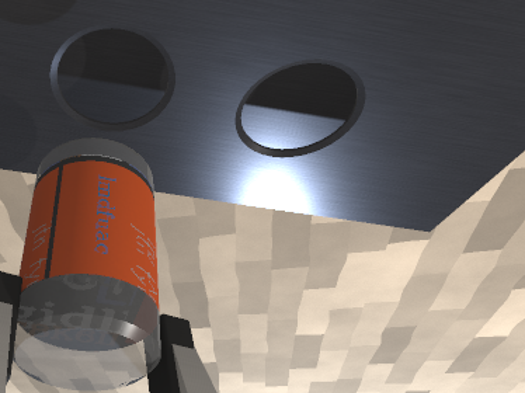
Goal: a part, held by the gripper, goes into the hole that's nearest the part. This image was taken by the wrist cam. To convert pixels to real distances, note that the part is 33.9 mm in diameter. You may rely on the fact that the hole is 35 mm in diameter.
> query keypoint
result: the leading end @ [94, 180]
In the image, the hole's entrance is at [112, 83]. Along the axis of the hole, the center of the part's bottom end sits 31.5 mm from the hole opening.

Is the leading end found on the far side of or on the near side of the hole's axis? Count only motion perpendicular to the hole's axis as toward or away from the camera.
far side

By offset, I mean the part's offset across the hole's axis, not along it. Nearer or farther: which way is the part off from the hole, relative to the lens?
Farther

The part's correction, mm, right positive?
3 mm

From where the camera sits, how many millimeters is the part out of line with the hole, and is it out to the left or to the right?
3 mm, to the left

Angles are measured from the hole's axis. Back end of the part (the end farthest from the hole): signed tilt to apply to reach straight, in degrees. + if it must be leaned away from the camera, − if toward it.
4°

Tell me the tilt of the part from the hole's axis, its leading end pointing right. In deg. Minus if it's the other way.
-1
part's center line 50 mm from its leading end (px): [85, 329]
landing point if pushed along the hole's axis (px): [101, 110]
